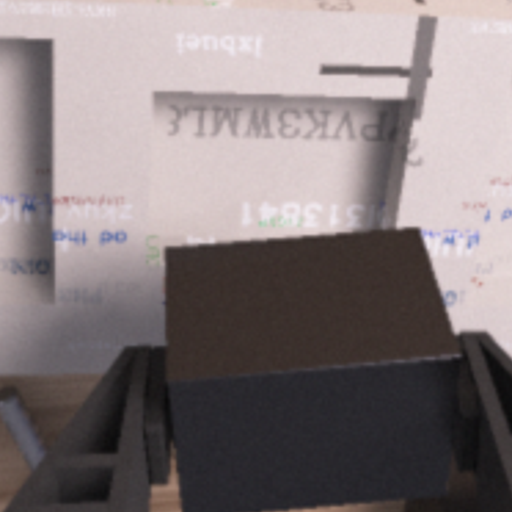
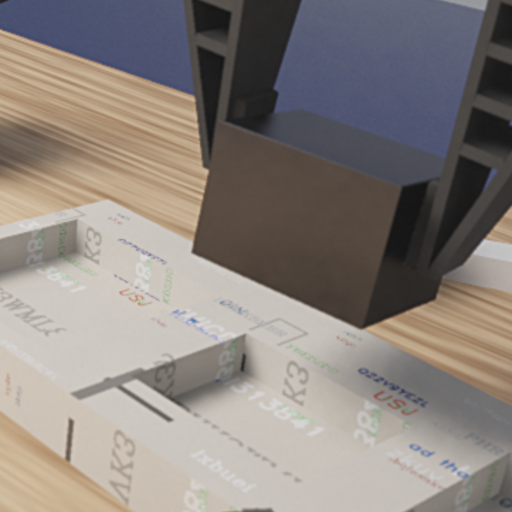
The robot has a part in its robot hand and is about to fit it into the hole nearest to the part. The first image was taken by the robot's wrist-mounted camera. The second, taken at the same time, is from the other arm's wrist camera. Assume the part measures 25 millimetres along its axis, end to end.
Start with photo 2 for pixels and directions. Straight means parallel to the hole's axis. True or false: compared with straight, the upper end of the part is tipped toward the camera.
False
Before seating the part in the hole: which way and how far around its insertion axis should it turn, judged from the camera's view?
clockwise 7°
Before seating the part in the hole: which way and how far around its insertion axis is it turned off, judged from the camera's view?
counterclockwise 7°
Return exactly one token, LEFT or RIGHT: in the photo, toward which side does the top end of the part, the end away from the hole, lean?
RIGHT
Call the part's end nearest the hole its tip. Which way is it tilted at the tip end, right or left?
left
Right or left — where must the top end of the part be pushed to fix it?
It must be pushed to the left.
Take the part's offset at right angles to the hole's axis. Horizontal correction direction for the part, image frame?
left
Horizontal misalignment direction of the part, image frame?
right
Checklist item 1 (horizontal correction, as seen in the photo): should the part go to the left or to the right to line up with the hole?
Left
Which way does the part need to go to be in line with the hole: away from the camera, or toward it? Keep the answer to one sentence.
It needs to go toward the camera.
